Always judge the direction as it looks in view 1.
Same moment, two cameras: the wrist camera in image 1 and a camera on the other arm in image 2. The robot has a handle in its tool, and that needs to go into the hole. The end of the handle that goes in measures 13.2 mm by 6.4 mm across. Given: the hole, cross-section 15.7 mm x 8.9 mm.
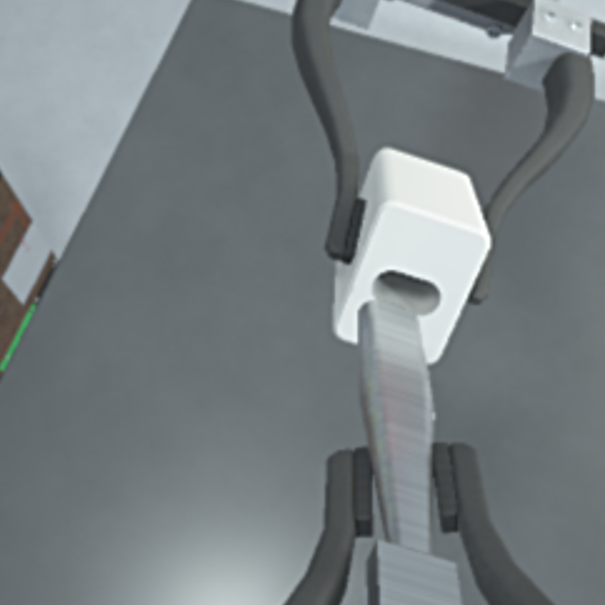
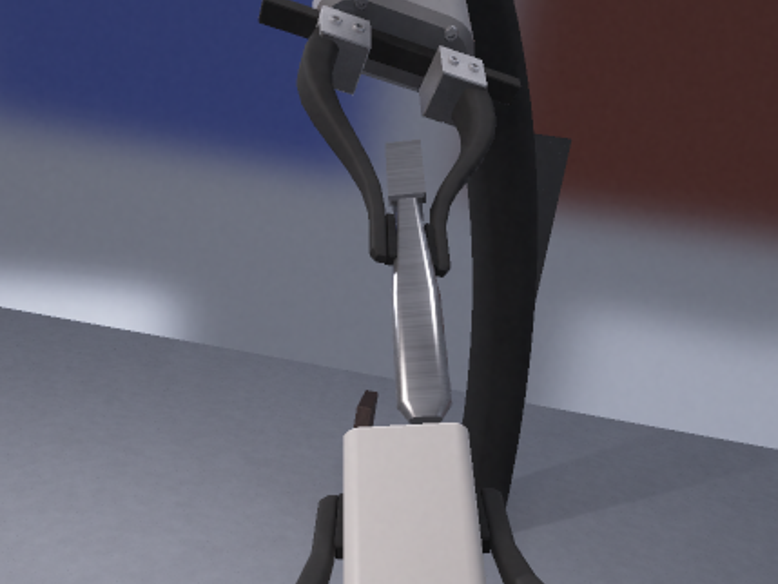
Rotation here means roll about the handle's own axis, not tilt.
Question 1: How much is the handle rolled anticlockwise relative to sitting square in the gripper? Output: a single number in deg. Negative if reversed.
-25.4

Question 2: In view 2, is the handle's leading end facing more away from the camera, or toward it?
Toward
